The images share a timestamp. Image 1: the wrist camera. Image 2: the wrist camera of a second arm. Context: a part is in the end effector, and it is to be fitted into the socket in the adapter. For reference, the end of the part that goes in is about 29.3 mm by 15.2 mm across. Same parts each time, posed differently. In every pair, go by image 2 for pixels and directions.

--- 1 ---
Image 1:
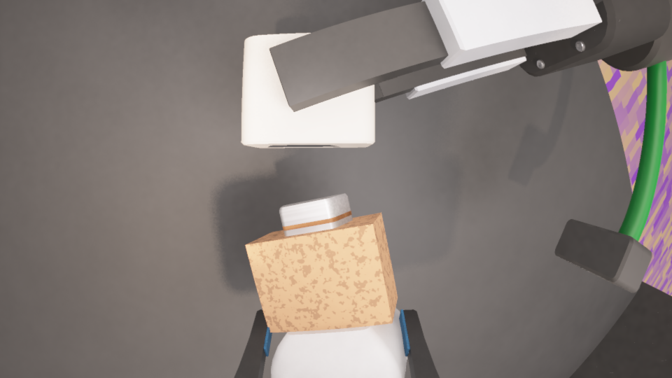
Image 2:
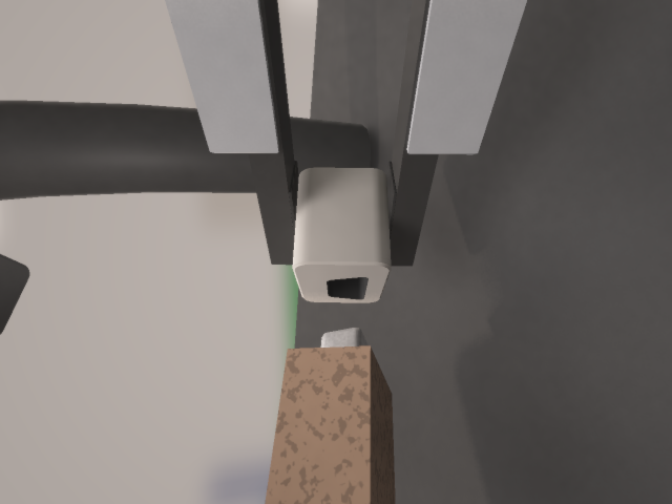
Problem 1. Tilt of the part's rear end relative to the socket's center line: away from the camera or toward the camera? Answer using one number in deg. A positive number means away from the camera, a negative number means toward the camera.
-12.2

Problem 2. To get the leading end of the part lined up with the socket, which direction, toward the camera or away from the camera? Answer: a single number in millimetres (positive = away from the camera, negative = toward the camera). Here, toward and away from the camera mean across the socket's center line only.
2.7

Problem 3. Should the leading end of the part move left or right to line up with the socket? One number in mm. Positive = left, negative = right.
0.6
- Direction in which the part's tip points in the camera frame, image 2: [0.06, -0.81, 0.59]

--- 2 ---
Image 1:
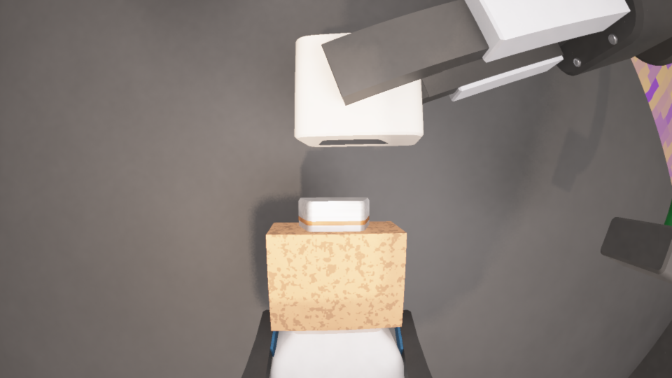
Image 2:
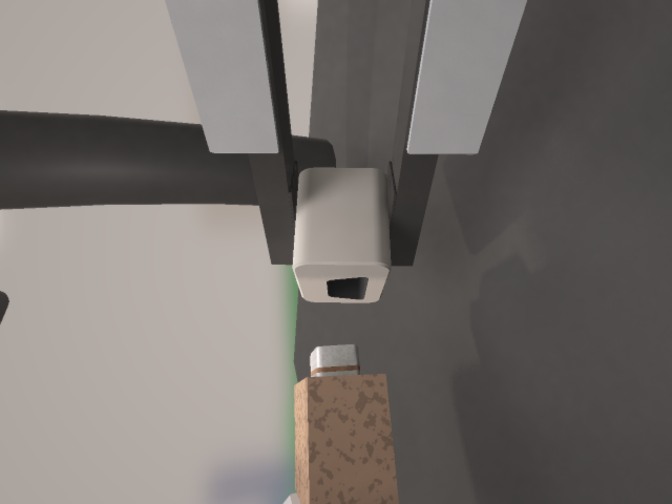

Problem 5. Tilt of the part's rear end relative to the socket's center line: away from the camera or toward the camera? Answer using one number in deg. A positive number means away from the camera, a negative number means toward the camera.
1.0

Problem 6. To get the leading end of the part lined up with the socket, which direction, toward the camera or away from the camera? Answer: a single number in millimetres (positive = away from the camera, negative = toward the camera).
-6.6

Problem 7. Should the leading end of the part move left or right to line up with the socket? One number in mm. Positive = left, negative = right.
-5.7
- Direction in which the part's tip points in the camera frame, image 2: [-0.05, -0.92, 0.39]

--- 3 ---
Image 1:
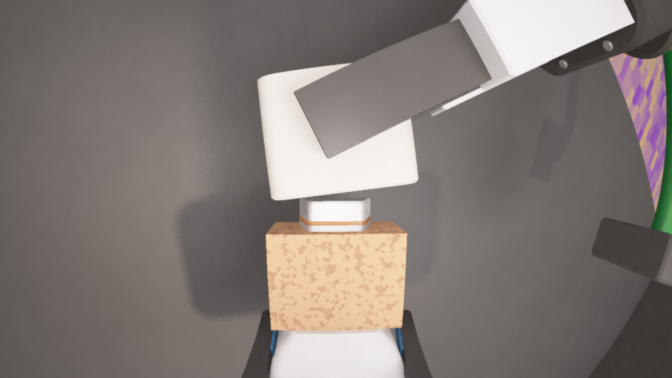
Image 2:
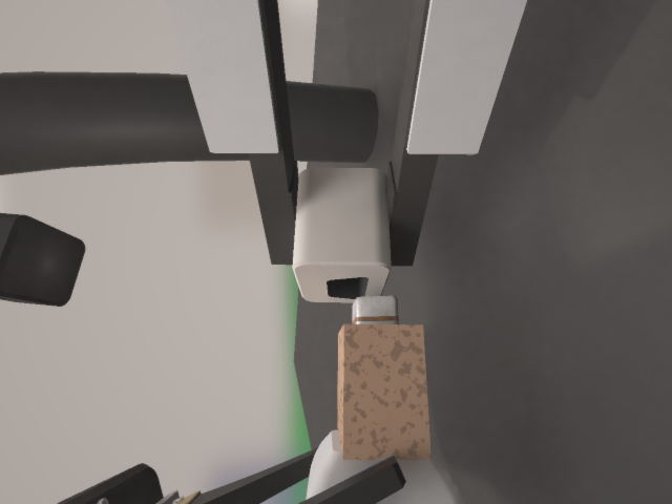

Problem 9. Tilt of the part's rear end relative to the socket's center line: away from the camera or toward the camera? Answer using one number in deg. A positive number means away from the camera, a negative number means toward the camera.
7.2

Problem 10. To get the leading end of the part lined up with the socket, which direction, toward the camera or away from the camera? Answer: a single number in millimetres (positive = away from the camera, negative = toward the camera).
-1.0

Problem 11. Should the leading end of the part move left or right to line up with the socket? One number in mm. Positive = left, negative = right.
10.4
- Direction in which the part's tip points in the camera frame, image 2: [0.01, -0.96, 0.29]

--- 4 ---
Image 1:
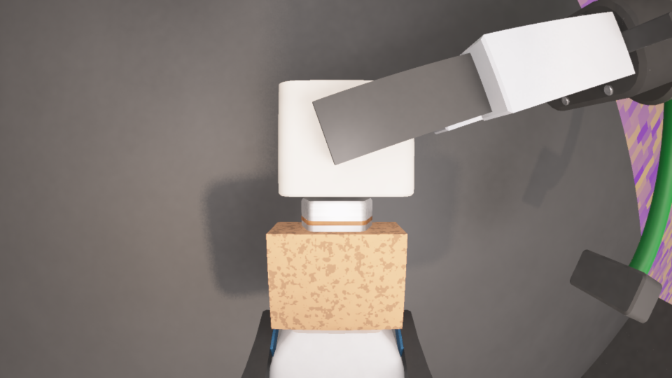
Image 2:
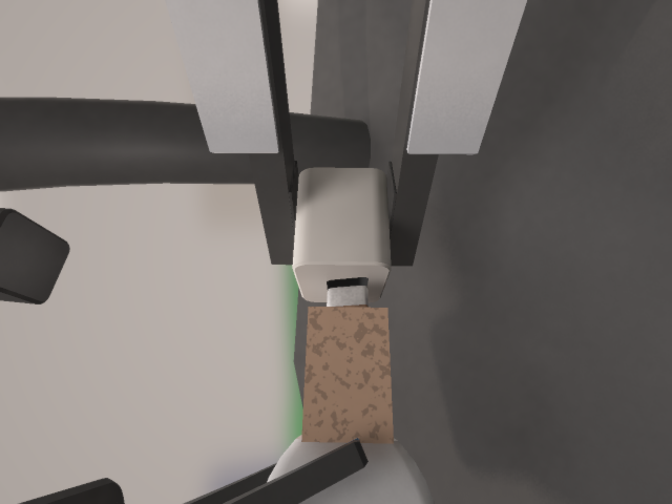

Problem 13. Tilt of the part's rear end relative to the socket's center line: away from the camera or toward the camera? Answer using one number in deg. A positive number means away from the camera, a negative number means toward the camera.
0.0

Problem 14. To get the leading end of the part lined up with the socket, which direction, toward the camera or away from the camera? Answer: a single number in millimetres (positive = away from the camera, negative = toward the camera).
0.0

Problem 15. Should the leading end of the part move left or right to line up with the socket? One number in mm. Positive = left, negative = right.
0.0
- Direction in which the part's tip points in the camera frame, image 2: [0.02, -0.91, 0.41]

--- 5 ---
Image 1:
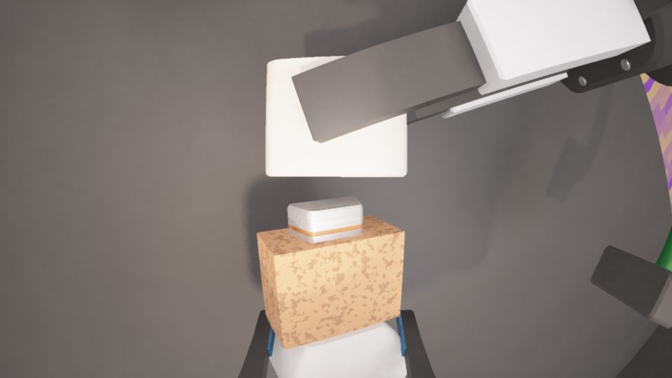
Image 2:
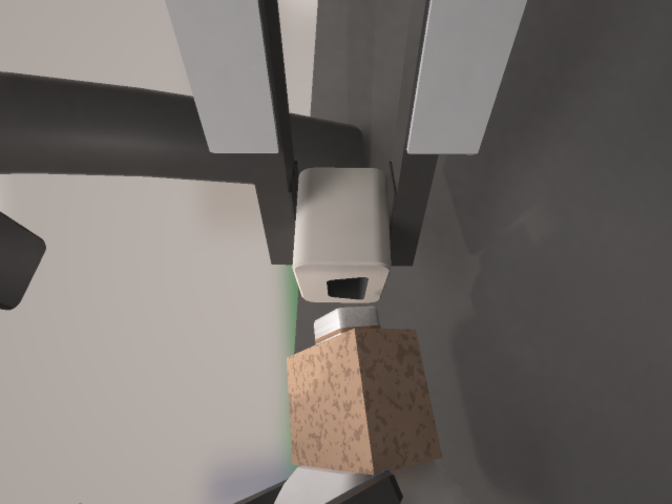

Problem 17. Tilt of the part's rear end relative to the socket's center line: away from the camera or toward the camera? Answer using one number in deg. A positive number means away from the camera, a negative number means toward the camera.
-0.2

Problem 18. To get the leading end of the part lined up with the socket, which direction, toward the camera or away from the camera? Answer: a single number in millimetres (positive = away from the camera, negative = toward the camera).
0.0

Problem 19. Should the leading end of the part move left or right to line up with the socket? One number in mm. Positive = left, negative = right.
-2.1
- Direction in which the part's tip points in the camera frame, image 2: [-0.11, -0.91, 0.41]
